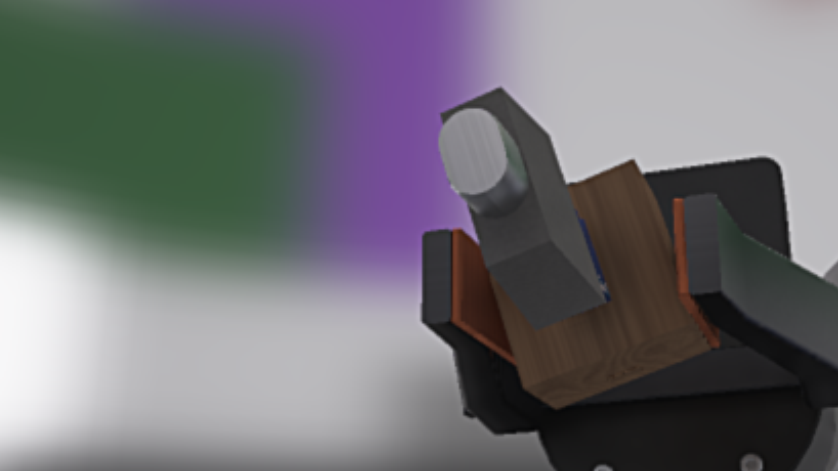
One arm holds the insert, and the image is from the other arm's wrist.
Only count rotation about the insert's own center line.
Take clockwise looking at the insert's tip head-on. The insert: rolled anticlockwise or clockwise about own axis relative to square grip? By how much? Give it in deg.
anticlockwise, 16.1°

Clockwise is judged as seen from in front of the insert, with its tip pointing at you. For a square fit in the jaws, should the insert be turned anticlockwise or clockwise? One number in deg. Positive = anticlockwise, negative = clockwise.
-16.1
